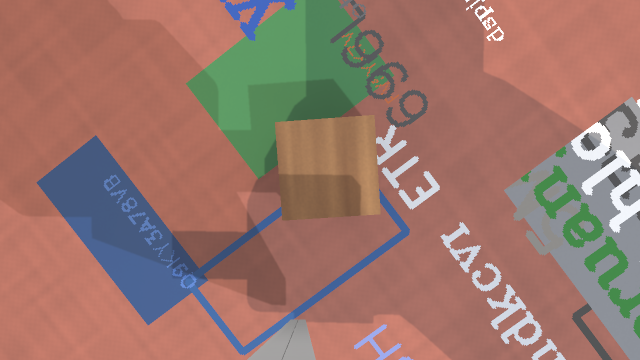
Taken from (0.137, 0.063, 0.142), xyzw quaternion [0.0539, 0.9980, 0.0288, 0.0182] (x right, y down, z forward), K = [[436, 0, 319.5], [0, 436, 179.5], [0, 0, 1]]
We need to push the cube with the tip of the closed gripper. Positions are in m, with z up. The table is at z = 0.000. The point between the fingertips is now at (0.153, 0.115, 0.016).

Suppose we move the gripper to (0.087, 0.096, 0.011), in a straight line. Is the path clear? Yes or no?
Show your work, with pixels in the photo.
Path of the gripper's tip: (298, 332) to (513, 244)
Height above the table: 0.016 m to 0.011 m
Nothing is in the way.
Answer: Yes
